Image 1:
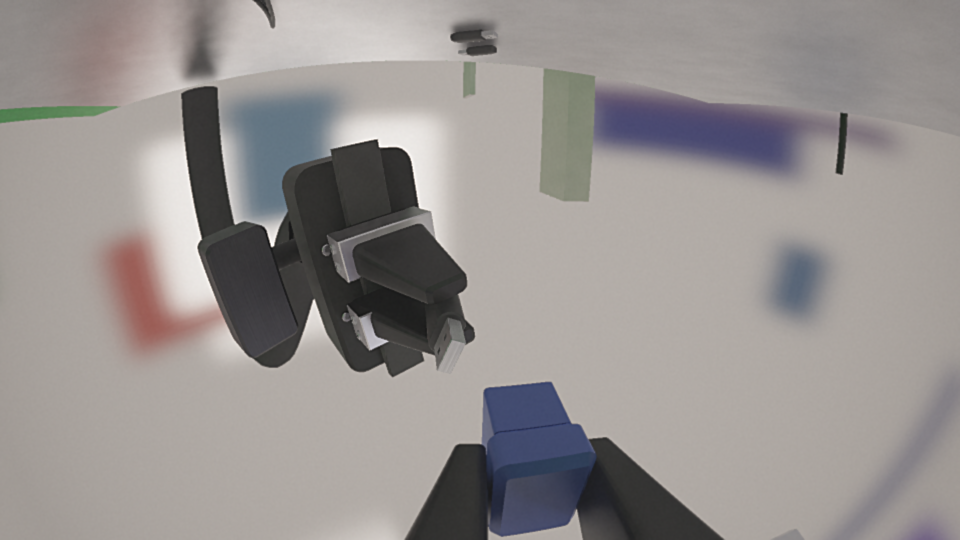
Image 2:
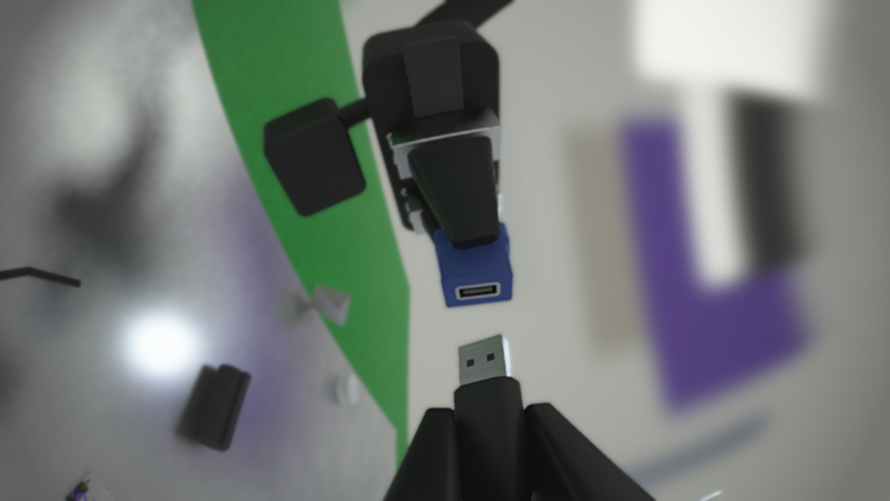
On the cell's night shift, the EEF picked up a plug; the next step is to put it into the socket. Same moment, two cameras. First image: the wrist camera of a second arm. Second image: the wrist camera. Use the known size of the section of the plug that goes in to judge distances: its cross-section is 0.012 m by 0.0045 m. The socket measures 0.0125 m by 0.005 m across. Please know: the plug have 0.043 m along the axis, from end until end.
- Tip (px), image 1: (451, 357)
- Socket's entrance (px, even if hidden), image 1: (515, 421)
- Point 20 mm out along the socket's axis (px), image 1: (499, 370)
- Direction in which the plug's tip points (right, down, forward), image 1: [0.17, 0.40, -0.90]
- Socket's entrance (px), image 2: (478, 291)
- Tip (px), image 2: (482, 343)
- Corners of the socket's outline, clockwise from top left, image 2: (458, 288), (496, 284), (497, 293), (459, 297)
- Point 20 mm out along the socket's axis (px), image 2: (485, 344)
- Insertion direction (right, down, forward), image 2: [-0.04, -0.71, 0.70]
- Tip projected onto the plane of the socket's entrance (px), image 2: (472, 265)
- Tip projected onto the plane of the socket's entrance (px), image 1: (460, 423)

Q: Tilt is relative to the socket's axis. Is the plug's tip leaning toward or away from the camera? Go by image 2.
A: It's leaning away from the camera.

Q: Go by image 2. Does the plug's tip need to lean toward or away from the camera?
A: It needs to lean toward the camera.

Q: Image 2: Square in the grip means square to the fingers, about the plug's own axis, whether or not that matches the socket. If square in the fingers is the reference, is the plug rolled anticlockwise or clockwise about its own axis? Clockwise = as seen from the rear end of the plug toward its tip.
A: Anticlockwise

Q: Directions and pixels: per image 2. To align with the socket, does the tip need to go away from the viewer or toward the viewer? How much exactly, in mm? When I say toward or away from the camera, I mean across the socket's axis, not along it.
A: 12.9 mm away

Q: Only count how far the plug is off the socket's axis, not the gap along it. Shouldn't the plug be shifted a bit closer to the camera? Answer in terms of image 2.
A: No

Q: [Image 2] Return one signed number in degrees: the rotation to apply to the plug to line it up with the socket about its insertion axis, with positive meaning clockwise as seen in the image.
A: 23

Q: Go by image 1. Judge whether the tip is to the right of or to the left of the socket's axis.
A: Left
